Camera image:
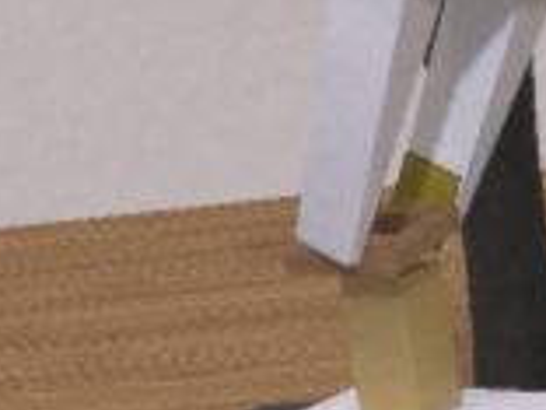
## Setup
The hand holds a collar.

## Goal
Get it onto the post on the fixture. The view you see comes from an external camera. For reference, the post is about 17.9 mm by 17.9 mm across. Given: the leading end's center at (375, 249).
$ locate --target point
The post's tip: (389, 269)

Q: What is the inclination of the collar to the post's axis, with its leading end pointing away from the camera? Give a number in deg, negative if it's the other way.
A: 8

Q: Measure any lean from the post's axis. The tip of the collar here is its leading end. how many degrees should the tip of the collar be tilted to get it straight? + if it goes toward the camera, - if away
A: +8°

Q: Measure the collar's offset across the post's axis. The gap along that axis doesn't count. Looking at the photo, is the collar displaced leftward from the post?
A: Yes

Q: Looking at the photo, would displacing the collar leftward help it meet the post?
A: No

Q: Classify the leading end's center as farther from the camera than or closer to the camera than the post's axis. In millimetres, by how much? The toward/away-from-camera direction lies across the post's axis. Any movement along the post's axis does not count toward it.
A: Can't tell exactly from this view: probably between 12.0 mm closer and 7.0 mm farther. A closer look or another angle would help.

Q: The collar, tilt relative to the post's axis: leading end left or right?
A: right

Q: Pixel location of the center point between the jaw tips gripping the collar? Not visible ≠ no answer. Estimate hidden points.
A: (373, 245)

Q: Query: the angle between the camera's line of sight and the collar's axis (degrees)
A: 72

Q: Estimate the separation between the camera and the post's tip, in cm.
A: 66.8 cm

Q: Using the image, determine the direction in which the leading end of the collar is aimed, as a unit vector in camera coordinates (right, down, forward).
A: [0.26, 0.96, 0.06]

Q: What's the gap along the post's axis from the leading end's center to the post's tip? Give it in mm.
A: 5.4 mm
